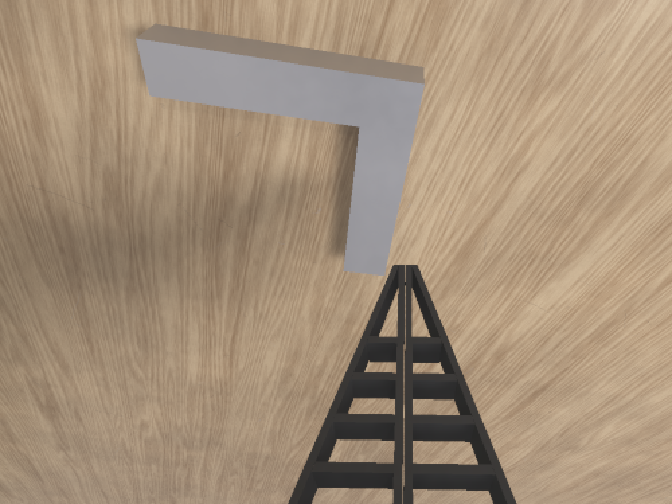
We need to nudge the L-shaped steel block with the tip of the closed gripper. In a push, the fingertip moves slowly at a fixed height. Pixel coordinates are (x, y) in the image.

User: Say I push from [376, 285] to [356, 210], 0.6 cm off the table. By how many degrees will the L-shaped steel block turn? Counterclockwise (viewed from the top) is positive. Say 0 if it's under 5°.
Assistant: 0
